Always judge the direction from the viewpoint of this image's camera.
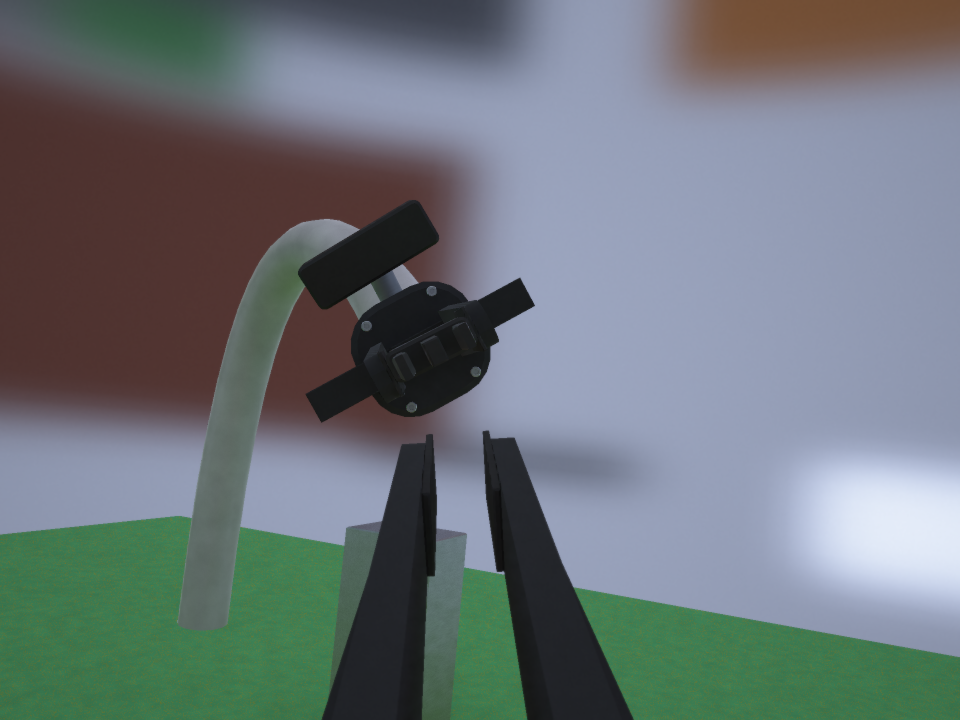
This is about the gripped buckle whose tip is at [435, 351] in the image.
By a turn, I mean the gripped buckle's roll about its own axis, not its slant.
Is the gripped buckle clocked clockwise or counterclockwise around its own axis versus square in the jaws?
Clockwise
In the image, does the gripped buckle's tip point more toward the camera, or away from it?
Toward
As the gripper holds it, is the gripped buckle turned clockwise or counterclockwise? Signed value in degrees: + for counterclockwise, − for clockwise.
-2
